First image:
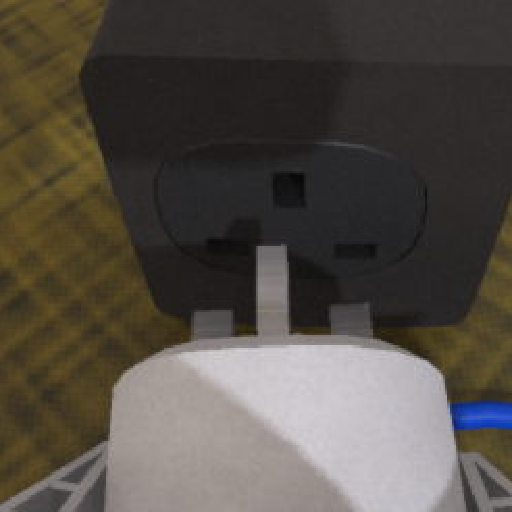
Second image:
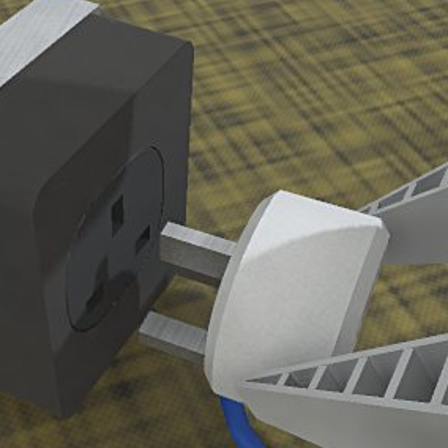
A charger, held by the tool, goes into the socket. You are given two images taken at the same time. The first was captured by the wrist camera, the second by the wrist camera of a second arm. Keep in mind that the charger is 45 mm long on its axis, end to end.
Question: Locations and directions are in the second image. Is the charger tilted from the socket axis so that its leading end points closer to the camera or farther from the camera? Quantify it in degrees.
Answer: Closer, 3°
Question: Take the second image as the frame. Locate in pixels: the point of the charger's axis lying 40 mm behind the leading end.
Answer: x=337, y=321
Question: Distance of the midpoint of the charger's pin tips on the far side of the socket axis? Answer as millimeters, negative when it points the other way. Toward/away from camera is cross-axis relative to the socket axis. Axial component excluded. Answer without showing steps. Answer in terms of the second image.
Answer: -1
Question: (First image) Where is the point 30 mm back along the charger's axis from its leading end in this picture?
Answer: x=284, y=472
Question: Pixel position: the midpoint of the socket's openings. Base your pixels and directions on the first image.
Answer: x=289, y=218
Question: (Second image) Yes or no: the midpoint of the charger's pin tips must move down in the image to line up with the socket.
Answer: No
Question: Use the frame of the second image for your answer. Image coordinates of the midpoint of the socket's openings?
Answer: x=118, y=240
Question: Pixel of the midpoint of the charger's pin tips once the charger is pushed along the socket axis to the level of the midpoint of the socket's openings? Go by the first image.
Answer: x=281, y=219
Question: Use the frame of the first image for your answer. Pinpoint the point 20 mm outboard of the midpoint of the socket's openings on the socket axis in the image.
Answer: x=283, y=327
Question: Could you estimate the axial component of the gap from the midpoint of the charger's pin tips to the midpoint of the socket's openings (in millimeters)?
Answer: 12 mm
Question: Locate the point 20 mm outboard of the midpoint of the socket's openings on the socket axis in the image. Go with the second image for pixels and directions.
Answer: x=196, y=271
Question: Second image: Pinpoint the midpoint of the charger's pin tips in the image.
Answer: x=162, y=263
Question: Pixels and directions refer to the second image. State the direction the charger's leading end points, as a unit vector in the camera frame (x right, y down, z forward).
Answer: [-0.91, -0.31, 0.28]
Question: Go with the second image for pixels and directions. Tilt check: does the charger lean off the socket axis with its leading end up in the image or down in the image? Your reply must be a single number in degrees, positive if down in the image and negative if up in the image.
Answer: 3
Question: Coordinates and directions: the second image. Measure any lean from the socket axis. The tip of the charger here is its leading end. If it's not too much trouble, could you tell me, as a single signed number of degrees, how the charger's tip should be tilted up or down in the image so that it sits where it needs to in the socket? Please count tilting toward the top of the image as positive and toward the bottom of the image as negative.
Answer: +3°
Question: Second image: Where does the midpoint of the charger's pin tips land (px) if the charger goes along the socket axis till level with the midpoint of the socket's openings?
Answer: x=115, y=245
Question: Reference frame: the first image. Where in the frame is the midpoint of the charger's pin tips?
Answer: x=277, y=283
